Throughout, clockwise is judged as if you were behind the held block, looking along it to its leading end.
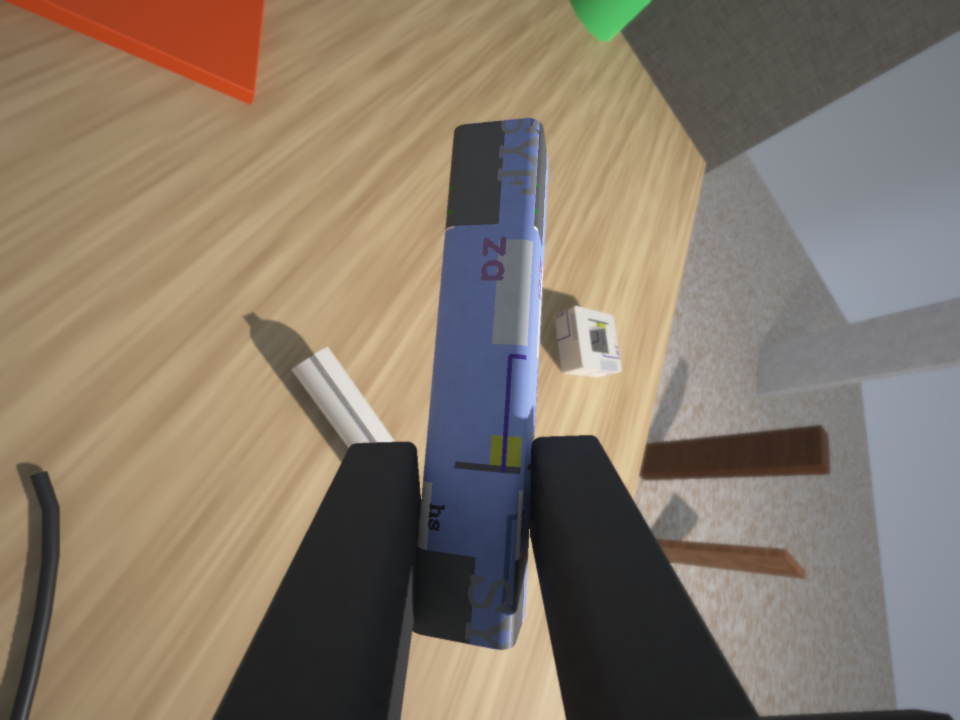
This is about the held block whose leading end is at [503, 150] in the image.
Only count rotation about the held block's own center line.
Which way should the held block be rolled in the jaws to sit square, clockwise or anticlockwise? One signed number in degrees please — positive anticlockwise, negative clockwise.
-14
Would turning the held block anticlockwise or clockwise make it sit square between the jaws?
clockwise
